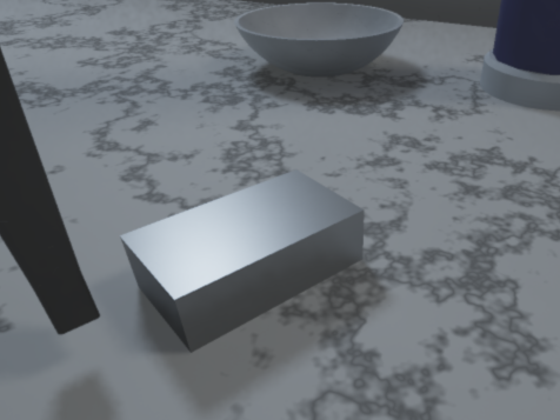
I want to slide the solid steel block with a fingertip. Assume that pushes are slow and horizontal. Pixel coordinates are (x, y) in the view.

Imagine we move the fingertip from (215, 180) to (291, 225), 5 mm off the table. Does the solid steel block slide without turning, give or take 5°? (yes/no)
no
